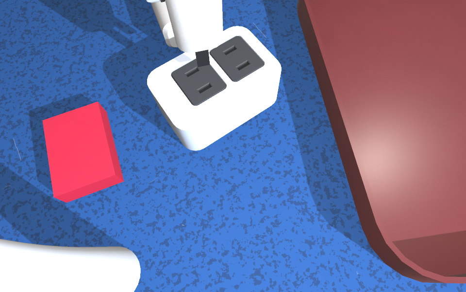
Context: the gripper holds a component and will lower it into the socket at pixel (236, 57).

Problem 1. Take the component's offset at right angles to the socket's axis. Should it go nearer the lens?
No
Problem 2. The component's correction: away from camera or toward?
Away from the camera.
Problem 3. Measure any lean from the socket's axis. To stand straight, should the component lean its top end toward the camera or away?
away
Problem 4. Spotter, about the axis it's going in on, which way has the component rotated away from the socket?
Clockwise
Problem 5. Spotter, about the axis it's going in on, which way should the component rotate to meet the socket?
Counterclockwise
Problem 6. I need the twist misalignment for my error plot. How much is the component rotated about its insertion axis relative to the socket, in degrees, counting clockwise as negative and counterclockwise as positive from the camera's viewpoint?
-21°
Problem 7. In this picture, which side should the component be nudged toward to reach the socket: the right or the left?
It should be nudged toward the right.
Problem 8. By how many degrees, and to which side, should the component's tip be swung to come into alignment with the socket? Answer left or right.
2 degrees, right
